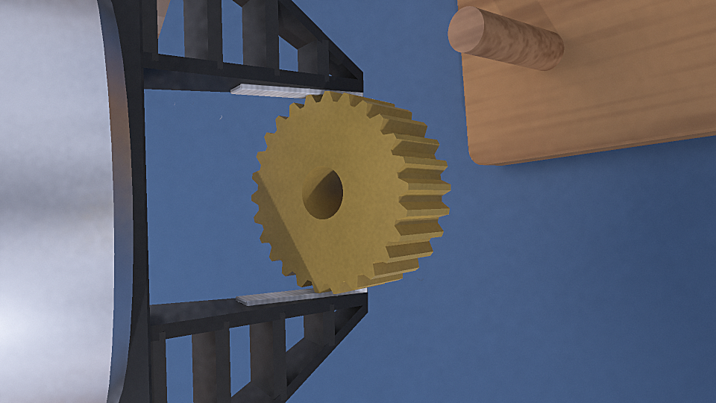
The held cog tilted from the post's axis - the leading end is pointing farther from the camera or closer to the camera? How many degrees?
11 degrees farther
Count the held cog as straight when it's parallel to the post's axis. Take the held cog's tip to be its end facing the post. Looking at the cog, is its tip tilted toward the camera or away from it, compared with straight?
away
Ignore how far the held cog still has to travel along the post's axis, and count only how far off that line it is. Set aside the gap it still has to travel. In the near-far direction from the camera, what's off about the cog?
It's too far from the camera.
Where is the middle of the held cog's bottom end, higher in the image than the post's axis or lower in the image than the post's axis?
lower
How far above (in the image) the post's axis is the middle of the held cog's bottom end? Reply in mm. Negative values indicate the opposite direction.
-38
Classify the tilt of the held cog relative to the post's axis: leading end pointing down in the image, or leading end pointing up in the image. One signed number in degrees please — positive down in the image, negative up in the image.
3
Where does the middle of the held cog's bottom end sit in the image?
[369, 193]
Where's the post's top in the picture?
[465, 29]
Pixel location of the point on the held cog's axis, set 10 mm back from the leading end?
[341, 192]
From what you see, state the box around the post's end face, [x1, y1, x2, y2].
[448, 6, 484, 52]
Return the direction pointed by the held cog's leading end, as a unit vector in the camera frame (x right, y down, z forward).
[0.59, -0.01, 0.81]
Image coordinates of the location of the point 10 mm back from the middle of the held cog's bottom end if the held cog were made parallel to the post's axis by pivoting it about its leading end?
[334, 193]
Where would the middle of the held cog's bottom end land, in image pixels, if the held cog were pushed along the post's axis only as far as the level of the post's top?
[428, 192]
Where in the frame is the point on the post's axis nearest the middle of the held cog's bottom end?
[406, 13]
